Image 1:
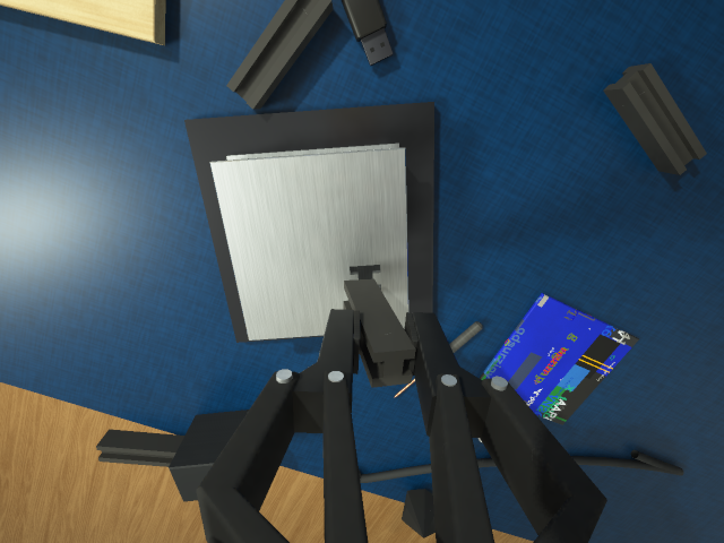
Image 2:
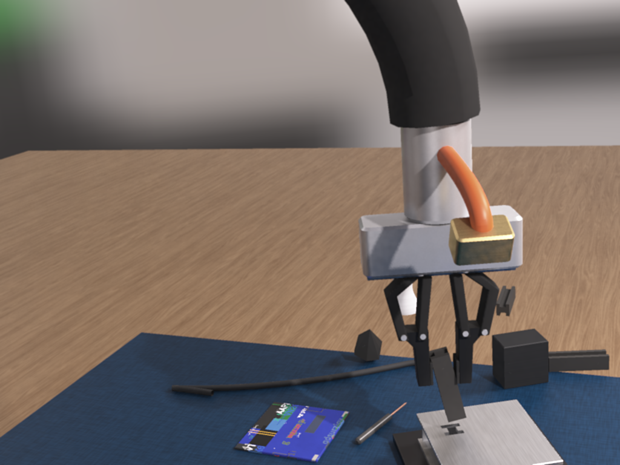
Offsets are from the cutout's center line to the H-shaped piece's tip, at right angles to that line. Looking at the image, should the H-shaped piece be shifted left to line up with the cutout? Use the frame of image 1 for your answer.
No

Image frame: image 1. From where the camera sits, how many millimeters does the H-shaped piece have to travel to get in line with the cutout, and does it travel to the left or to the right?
4.0 mm, to the right

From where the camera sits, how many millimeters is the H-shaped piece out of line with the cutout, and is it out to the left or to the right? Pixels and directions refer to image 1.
4.0 mm, to the left

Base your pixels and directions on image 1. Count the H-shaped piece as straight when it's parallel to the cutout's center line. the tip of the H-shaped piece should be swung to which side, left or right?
right

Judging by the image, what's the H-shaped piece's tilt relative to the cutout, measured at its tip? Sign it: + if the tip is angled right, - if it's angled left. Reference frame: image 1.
-11°

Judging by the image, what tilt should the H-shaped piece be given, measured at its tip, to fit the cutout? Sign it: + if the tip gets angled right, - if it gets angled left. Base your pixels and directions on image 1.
11°

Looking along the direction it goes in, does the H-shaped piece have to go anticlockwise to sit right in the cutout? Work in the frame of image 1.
Yes

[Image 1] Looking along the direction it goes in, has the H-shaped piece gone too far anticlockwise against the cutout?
No

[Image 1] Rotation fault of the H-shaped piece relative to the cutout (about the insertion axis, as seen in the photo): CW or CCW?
CW

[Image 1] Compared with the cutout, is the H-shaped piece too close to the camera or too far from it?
Too far

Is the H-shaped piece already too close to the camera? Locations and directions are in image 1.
No

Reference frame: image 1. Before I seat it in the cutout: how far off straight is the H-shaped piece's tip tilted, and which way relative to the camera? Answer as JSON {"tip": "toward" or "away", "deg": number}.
{"tip": "toward", "deg": 2}

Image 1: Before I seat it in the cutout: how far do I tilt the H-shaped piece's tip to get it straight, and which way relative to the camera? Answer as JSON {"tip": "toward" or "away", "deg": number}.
{"tip": "away", "deg": 2}

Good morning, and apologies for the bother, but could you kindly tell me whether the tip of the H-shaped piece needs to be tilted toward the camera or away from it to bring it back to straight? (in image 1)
Away
